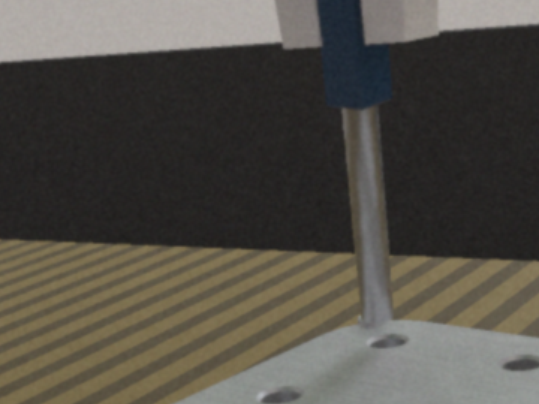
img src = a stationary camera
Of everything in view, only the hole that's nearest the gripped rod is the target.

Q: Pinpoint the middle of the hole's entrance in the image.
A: (387, 341)
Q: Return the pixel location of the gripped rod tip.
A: (377, 316)
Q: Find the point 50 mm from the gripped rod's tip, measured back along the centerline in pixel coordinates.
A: (356, 71)
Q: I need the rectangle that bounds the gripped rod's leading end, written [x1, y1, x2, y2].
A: [361, 310, 394, 323]
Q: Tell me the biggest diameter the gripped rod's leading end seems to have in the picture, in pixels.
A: 33 px
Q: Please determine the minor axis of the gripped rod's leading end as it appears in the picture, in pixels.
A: 13 px
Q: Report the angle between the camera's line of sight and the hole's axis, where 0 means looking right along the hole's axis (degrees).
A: 71°
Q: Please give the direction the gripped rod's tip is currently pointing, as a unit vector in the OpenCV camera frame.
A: [0.08, 0.92, 0.39]
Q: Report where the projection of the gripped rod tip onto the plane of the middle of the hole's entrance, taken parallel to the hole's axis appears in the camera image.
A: (380, 343)
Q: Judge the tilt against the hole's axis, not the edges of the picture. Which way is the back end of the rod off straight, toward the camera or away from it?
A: Toward the camera, by 6°.
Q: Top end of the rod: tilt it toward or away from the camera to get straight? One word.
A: away
